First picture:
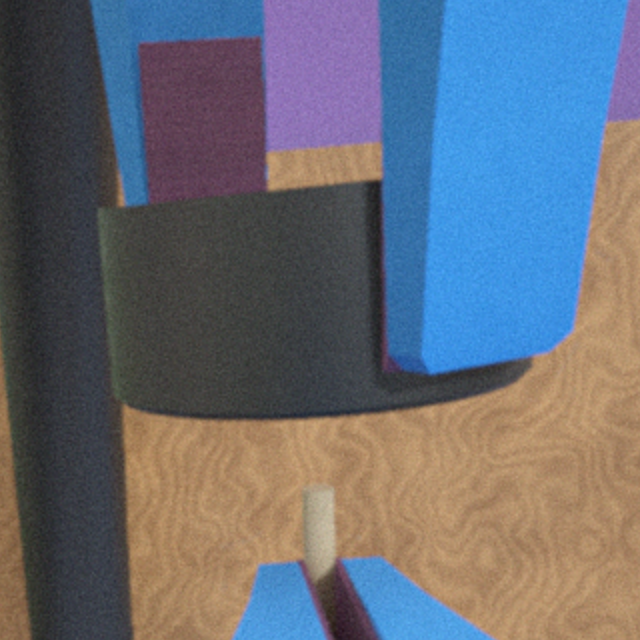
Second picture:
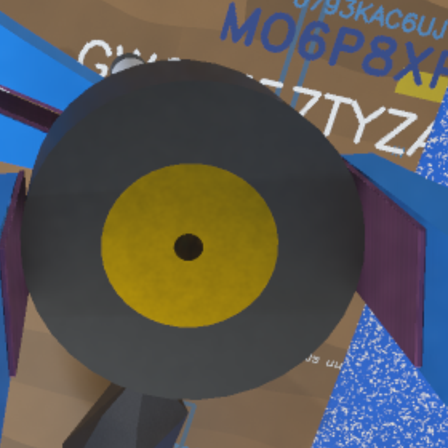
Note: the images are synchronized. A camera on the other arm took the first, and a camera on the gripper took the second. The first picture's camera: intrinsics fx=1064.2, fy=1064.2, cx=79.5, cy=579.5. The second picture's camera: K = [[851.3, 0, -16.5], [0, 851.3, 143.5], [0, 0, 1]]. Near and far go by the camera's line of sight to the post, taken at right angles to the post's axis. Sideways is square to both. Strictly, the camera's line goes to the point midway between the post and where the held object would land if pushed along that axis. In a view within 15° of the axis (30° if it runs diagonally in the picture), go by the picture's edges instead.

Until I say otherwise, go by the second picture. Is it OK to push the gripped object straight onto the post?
Yes. It's lined up and straight, so guide it straight on.
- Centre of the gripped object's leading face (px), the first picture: (314,380)
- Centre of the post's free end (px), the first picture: (317,488)
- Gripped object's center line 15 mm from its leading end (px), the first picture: (310,240)
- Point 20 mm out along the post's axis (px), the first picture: (312,310)
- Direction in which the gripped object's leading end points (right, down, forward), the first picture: [0.10, 0.94, 0.32]
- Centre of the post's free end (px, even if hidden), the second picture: (165,180)
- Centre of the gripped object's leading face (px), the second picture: (173,201)
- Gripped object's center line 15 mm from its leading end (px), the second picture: (183,233)
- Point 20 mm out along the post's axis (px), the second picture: (178,217)
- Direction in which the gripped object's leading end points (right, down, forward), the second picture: [0.11, -0.23, 0.97]
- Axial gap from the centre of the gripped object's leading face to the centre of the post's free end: 12.4 mm
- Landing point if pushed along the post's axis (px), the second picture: (165,180)
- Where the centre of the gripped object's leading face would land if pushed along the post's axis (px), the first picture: (317,488)
